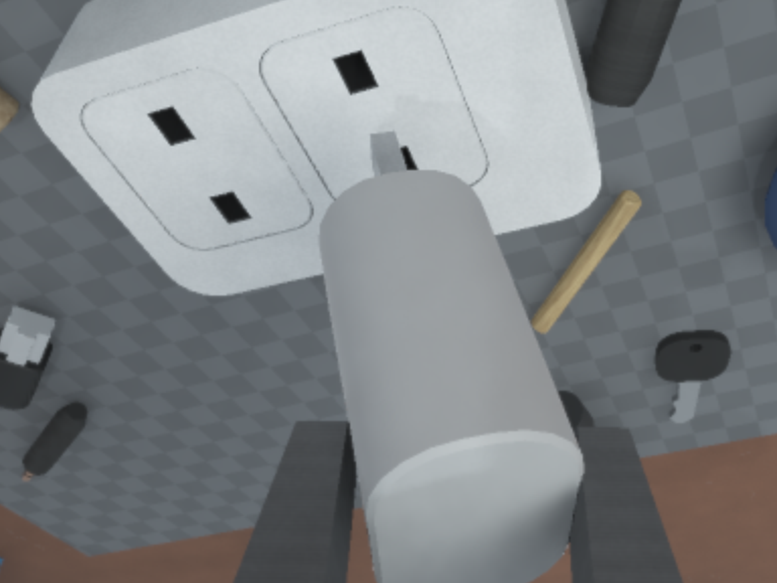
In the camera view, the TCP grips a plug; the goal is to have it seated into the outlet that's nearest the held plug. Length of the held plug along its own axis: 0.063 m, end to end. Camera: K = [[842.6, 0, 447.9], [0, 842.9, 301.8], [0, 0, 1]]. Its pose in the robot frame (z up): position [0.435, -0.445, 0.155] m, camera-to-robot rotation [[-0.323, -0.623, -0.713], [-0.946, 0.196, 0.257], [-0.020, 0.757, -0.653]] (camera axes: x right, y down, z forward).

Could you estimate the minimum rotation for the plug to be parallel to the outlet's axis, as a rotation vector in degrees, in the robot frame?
[-14, 1, 0]

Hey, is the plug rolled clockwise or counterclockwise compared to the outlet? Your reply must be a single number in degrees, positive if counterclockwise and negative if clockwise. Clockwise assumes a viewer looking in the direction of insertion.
-19

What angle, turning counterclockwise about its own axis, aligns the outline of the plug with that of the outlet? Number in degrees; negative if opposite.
19

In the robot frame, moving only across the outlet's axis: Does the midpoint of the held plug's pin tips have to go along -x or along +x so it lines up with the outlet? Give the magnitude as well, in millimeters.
-x, 0.2 mm

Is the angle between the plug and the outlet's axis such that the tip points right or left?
Left

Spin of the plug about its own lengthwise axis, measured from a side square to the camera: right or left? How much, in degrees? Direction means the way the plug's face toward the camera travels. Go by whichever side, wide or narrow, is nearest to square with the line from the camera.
Right, 9°

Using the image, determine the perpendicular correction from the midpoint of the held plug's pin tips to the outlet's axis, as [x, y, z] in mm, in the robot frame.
[-0.2, 3.4, 0.0]

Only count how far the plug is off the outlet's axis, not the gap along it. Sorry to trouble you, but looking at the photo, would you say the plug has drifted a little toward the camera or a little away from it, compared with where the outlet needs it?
toward

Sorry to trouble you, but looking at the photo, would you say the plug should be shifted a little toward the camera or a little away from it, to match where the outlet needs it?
away

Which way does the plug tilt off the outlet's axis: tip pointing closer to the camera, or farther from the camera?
Farther

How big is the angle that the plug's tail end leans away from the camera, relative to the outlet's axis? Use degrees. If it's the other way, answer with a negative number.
-6
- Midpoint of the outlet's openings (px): (379, 121)
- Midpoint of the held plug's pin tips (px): (387, 202)
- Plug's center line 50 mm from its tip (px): (453, 443)
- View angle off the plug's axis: 39°
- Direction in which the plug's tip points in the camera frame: [-0.22, -0.69, 0.69]
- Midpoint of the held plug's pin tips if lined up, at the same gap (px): (369, 207)
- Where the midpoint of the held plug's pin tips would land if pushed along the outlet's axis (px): (395, 115)
